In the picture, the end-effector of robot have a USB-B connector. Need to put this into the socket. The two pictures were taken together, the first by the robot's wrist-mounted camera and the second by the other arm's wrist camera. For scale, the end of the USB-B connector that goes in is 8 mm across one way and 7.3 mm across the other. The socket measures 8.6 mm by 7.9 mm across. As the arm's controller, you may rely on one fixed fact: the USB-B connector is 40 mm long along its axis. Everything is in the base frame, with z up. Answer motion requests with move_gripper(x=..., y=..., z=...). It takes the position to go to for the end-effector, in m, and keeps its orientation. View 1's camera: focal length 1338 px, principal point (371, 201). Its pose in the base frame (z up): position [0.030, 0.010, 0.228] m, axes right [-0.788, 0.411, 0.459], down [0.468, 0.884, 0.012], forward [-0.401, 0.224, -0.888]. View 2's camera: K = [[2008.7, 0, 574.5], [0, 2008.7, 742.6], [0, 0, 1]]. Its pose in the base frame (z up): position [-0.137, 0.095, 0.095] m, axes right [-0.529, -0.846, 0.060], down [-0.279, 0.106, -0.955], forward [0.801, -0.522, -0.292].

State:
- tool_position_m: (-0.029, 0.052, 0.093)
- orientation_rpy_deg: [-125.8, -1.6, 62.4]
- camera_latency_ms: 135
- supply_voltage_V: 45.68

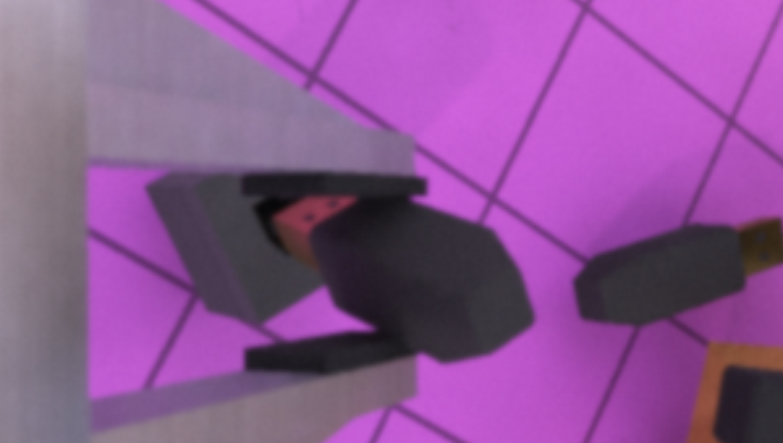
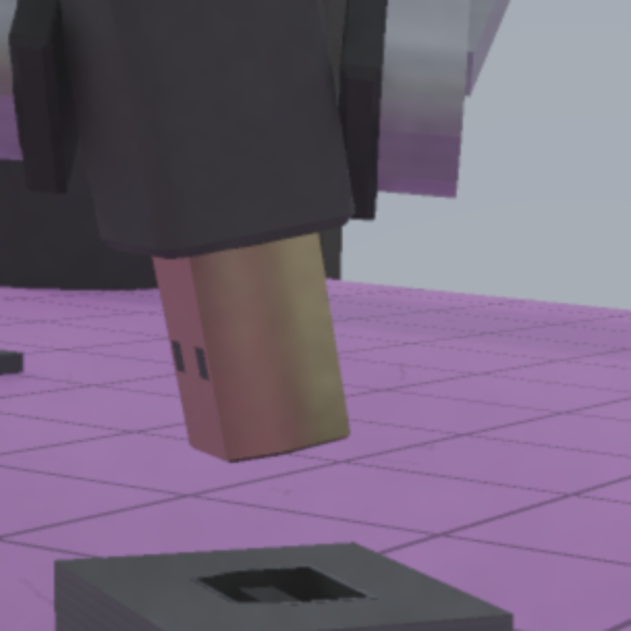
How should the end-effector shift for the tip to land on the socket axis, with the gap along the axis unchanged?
move_gripper(x=-0.031, y=0.052, z=0.093)
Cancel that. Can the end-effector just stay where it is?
move_gripper(x=-0.029, y=0.052, z=0.093)
